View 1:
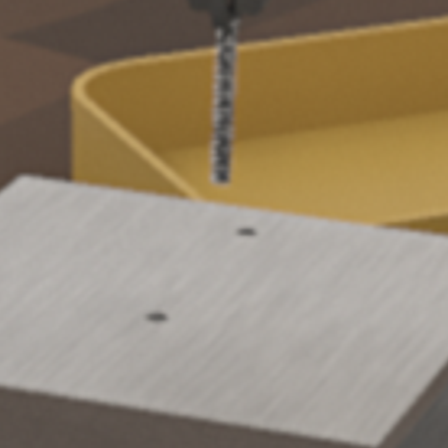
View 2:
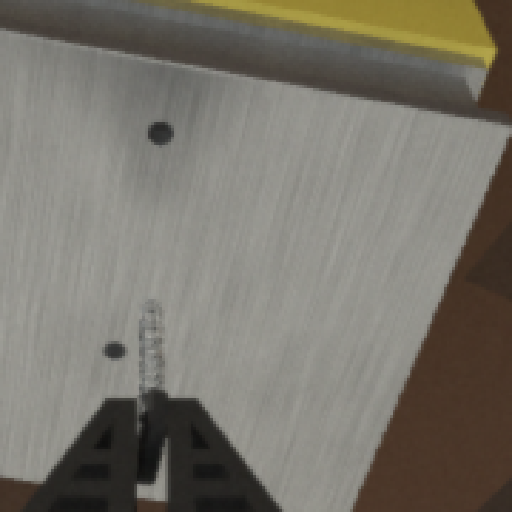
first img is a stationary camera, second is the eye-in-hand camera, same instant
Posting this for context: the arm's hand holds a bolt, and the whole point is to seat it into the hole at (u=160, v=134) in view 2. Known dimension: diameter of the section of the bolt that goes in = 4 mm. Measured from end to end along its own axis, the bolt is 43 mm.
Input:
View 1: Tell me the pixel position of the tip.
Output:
(220, 182)

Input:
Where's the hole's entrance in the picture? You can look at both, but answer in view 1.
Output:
(246, 231)

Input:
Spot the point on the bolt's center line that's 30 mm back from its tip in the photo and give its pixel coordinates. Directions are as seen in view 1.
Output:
(227, 27)

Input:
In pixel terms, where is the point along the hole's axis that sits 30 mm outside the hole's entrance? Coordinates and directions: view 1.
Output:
(247, 87)

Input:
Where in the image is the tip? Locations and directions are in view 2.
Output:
(151, 308)

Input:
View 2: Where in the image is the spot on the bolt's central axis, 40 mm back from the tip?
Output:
(151, 454)

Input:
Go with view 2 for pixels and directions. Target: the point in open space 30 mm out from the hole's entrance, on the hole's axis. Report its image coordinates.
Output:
(156, 231)

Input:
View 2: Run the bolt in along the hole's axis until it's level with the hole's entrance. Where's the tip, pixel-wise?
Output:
(154, 247)

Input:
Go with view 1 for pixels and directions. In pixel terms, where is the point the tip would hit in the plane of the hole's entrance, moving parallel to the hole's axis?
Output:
(220, 272)

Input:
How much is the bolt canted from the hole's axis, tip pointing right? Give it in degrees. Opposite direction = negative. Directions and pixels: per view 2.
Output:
-1

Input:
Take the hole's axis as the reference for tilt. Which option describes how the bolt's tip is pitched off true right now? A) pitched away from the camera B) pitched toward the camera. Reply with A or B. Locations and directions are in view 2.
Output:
A

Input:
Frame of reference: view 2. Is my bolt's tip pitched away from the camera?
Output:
Yes.

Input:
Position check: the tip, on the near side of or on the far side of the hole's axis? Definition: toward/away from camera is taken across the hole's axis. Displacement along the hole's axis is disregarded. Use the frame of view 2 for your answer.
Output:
Far side

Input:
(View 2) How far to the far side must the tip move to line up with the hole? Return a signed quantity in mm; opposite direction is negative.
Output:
-21.7
